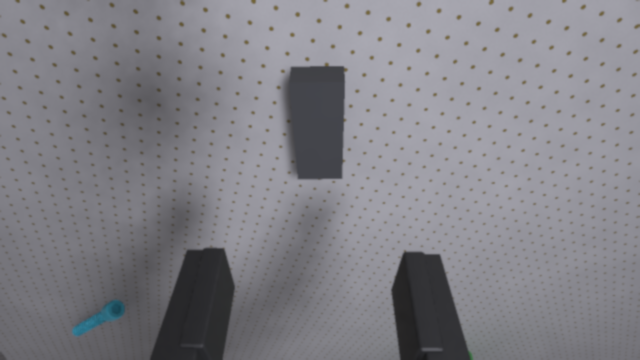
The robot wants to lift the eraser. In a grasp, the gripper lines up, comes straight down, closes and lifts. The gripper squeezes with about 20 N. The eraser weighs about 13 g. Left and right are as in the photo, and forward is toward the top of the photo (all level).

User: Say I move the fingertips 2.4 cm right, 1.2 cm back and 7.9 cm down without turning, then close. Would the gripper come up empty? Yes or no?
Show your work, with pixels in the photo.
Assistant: Open fingertips: (313, 133) and (421, 136)
Their height above the table: 0.7 cm
Way in: a finger hits the eraser at (300, 157).
Answer: Yes
